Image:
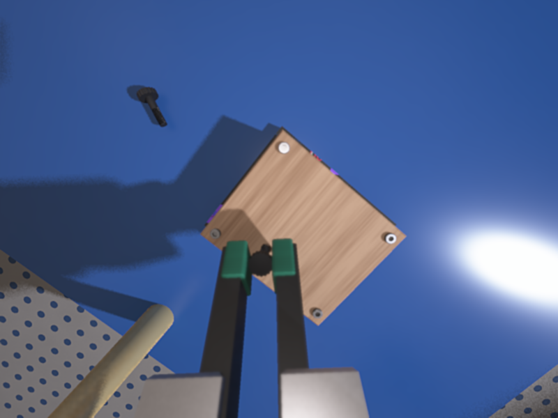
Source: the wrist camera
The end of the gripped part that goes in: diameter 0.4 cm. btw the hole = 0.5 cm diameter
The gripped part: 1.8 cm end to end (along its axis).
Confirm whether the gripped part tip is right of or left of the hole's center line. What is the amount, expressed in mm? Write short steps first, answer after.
Tip at [265, 248], hole at [266, 248]
Gap along the axis ≈ 0.2 mm
Pushed straight in, it lands at [265, 248]
Its miss has a component of 0.9 px left
Scale that way ≈ 2.17 px/mm
Offset = 0.9 / 2.17 = 0.4 mm
So: left, 0.4 mm

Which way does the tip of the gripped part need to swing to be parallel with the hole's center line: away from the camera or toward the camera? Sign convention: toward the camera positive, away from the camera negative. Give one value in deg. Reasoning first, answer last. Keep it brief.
Tip at [265, 248]
10 mm back along its center line: [262, 257]
If it were straight, that would be at [262, 257]
The difference has a component of 0.0 px away from the camera
At about 2.29 px/mm, that's 0.0 / 2.29 = 0.0 mm
Its back end leans asin(0.0 / 10) = 0° that way
So: 0
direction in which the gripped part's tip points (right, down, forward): [0.03, -0.16, 0.99]
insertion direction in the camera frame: [0.03, -0.16, 0.99]
